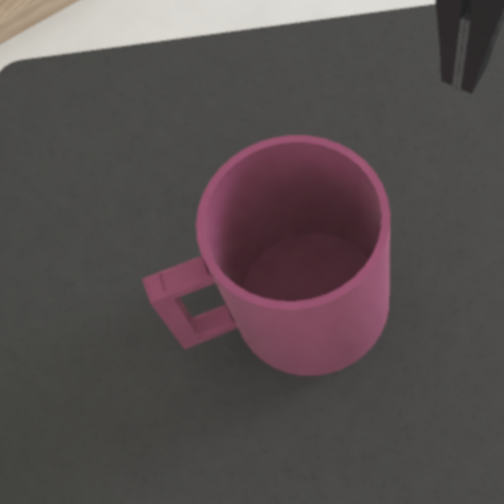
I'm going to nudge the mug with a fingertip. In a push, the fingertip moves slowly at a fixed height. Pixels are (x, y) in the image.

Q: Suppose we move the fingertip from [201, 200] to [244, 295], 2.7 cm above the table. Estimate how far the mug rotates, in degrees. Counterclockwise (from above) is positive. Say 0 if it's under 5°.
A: 21

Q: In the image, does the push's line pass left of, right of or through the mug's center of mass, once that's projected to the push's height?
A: Left of it

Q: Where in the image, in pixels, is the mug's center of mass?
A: [293, 274]
